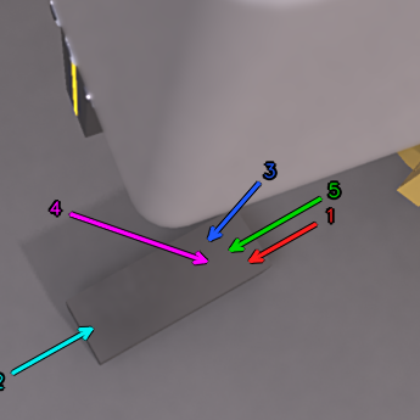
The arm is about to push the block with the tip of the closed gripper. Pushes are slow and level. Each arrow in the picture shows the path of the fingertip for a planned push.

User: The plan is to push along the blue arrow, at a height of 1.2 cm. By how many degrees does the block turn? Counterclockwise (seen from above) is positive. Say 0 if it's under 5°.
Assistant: 0
